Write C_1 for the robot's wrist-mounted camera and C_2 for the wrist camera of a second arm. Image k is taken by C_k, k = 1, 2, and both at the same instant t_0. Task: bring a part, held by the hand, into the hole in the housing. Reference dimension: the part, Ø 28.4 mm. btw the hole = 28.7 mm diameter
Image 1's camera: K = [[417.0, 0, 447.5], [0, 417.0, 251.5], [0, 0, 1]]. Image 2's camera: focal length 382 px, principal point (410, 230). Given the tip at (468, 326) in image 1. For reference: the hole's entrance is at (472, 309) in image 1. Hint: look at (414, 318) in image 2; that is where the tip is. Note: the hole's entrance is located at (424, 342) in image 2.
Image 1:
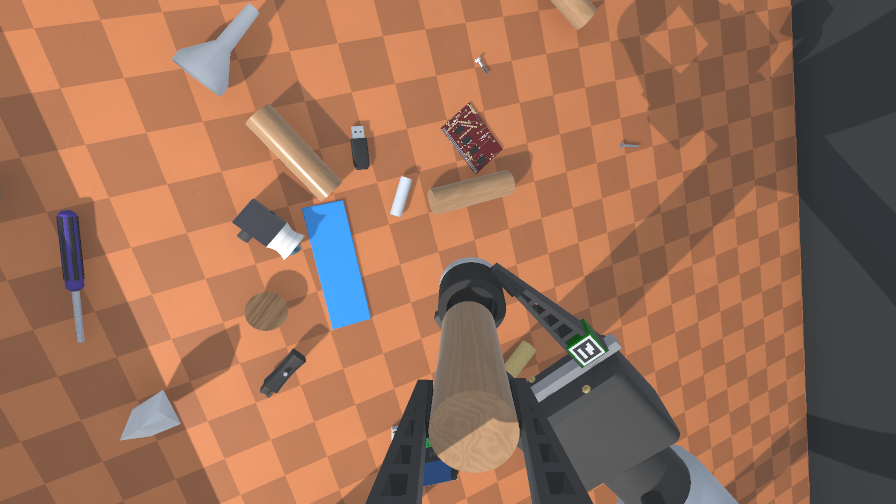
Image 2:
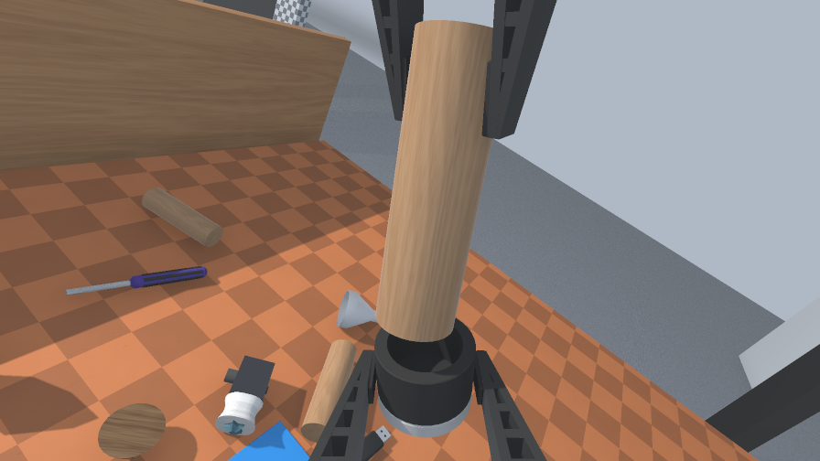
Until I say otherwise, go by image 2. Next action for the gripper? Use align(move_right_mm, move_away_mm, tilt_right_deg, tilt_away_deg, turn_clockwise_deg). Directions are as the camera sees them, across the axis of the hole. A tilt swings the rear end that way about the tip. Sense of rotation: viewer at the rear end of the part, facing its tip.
align(3.8, 0.7, -9, -11, 0)
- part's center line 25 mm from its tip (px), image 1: (469, 345)
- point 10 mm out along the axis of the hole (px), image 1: (472, 319)
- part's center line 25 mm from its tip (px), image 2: (425, 254)
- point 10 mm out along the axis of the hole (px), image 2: (425, 321)
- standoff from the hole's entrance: 12.0 mm
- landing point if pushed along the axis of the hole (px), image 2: (414, 343)
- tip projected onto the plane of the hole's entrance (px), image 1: (467, 314)
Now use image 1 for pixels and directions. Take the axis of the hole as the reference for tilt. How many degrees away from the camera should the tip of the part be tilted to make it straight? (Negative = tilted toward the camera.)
-14°
